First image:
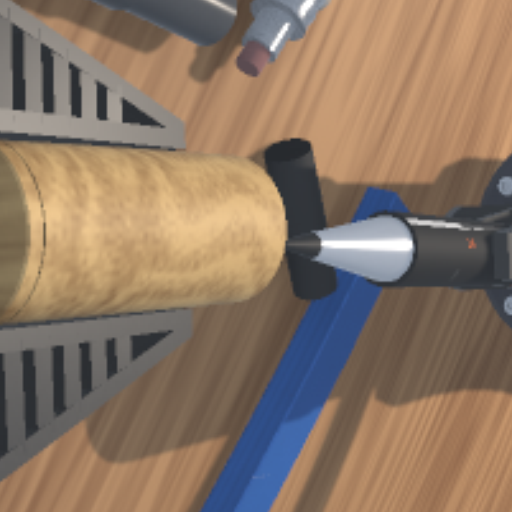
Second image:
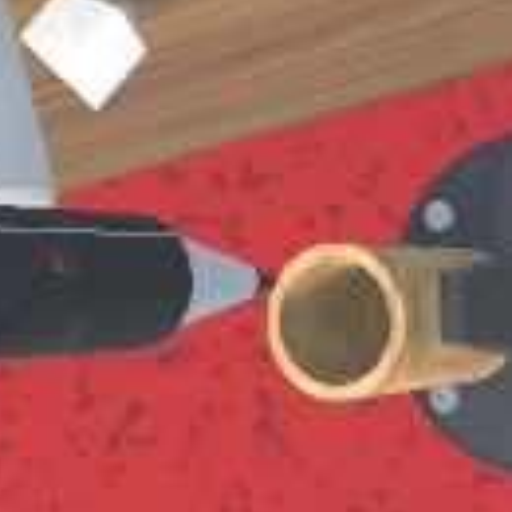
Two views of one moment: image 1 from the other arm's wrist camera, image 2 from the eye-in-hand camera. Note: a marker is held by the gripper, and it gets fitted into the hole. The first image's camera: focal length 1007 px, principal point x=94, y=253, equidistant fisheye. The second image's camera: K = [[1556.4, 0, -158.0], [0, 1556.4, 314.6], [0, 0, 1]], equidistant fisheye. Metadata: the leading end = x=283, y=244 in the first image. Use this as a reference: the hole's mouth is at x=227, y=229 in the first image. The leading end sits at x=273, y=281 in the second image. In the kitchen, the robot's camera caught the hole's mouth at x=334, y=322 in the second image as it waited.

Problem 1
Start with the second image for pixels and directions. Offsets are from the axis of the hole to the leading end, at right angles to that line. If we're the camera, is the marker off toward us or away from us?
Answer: toward us

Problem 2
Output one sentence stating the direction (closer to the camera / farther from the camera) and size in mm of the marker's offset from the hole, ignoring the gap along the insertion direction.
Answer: The marker is 2.2 mm closer to the camera.

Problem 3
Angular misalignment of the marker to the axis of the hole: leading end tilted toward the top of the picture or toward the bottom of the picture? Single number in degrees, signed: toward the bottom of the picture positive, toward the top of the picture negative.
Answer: 0

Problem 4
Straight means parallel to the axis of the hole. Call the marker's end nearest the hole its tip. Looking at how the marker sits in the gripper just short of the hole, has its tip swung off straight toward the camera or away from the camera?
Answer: Its tip has swung 3° away from the camera.

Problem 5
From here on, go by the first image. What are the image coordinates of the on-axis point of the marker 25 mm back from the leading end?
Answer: x=369, y=248

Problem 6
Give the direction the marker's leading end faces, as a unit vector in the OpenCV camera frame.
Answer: [-0.73, -0.02, -0.68]

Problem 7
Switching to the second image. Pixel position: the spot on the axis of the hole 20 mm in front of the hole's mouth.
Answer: x=255, y=326

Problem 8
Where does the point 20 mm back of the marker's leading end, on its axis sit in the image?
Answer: x=186, y=281

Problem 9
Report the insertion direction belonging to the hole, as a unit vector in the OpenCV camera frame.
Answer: [0.71, -0.02, 0.70]

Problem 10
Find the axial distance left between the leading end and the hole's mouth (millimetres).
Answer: 19.5

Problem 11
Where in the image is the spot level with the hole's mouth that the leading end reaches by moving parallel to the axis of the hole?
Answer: x=348, y=280

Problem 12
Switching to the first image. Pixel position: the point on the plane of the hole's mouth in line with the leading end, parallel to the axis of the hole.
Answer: x=199, y=247
